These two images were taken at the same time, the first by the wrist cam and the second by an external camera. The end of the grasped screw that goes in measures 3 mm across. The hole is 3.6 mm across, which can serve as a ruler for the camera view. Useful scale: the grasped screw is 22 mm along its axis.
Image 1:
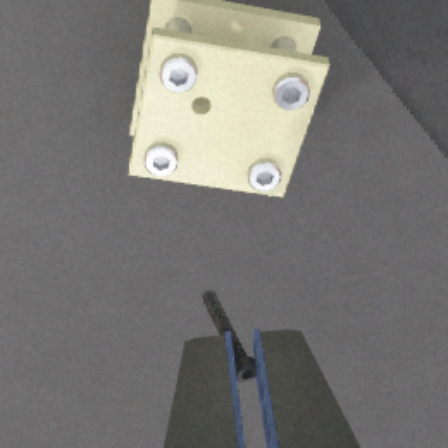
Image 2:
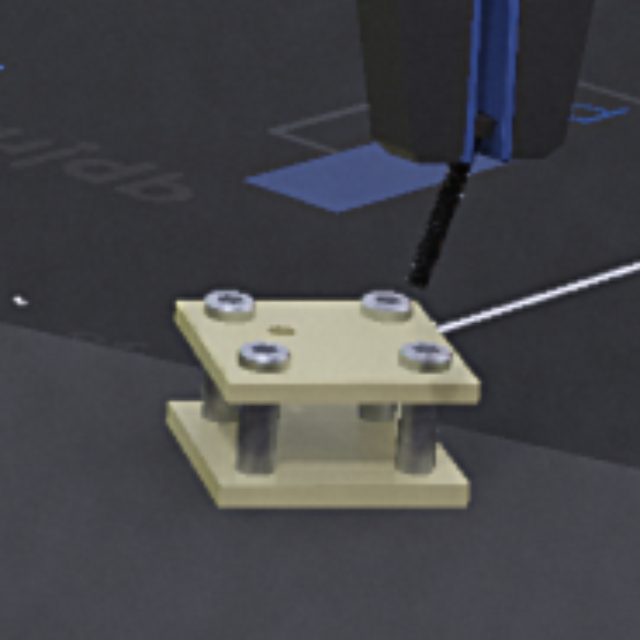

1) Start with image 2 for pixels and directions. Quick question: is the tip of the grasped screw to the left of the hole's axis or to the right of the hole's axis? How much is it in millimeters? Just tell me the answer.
Right, 16 mm

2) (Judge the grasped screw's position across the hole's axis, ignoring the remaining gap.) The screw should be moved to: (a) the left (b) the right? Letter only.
a

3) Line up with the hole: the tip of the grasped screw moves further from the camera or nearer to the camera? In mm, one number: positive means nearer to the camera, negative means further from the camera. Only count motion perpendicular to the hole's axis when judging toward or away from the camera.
-27

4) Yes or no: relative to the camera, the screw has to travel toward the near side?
No

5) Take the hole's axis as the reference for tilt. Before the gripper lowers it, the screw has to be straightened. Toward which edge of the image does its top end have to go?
Left

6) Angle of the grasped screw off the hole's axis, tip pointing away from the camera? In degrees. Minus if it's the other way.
-9

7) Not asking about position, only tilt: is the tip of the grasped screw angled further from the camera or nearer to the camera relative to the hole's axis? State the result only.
Nearer
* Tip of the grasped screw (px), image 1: (208, 295)
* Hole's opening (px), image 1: (201, 105)
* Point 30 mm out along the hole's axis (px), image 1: (207, 213)
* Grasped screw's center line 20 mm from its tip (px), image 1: (244, 367)
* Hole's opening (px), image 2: (282, 330)
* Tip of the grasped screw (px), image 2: (415, 285)
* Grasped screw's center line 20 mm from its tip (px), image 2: (474, 127)
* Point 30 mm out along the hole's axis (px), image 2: (302, 100)
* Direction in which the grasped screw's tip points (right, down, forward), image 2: [-0.33, 0.93, 0.16]
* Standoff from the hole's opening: 17 mm
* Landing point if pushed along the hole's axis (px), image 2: (402, 418)
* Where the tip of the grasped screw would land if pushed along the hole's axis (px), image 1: (205, 238)

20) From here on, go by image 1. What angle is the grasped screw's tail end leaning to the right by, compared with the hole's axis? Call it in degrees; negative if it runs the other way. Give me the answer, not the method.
17

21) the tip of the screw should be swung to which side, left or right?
right
